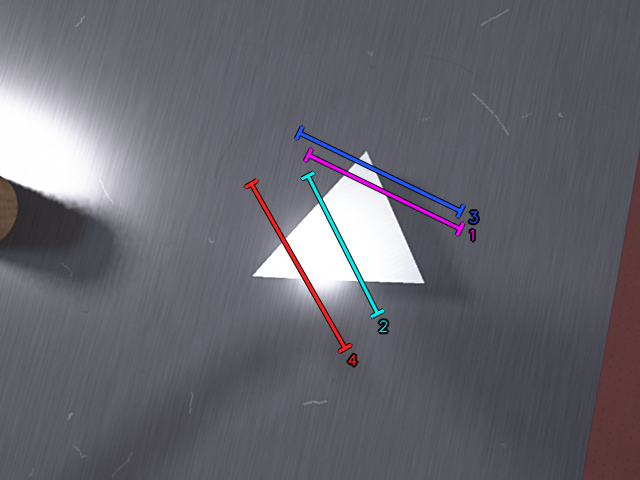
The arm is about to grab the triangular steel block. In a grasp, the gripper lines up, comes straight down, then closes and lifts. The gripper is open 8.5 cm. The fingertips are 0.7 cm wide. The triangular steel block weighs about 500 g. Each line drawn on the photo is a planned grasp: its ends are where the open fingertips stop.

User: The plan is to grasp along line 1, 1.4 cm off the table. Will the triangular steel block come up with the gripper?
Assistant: No.
